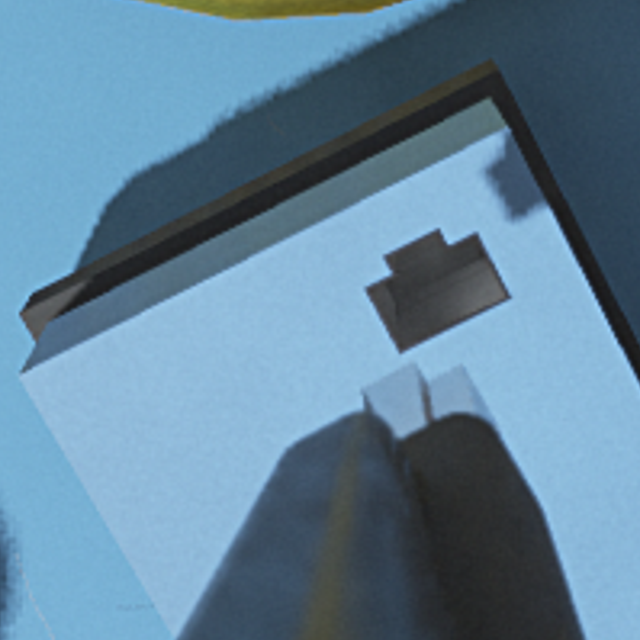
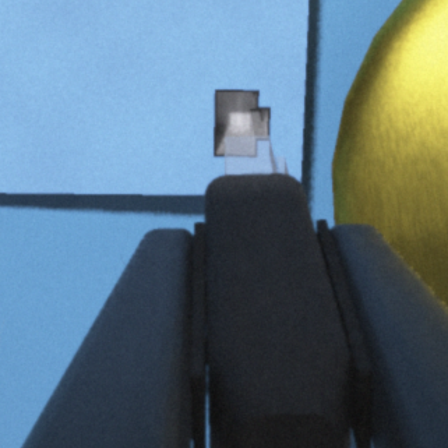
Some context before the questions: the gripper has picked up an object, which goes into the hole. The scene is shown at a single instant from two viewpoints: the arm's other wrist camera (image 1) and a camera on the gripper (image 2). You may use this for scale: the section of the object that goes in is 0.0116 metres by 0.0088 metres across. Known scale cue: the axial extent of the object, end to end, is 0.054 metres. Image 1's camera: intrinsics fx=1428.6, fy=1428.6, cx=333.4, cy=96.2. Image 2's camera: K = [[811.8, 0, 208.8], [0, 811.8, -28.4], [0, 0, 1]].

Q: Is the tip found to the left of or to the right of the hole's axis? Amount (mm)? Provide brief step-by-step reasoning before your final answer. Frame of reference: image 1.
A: Tip at (420, 427), hole at (438, 293)
Gap along the axis ≈ 29.8 mm
Pushed straight in, it lands at (401, 310)
Its miss has a component of 39.7 px to the left
Scale that way ≈ 9.6 px/mm
Offset = 39.7 / 9.6 = 4.1 mm
=> left, 4.1 mm
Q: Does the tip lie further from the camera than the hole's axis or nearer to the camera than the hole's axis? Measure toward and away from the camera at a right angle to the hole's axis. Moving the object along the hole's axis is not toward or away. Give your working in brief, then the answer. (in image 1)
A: Image 1: tip at (420, 427), hole at (438, 293)
Image 2: tip at (247, 172), hole at (236, 123)
Let g be the gap along the axis, d the offset away from image 1's camera, and s the offset to the right in image 1
s ≈ -4.1 mm
In image 1 it looks 10.4 mm out along the axis: 0.32 g + 0.95 d + 0.04 s = 10.4
In image 2 it looks 7.2 mm out along the axis: 0.37 g - 0.38 d + 0.85 s = 7.2
Solving: g = 29.9 mm, d = 1.0 mm
=> further
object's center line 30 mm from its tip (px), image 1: (452, 621)
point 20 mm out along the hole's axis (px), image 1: (455, 363)
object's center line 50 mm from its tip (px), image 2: (281, 421)
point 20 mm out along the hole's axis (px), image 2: (242, 170)
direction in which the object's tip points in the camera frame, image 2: [-0.01, -0.19, 0.98]
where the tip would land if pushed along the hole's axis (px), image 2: (237, 101)
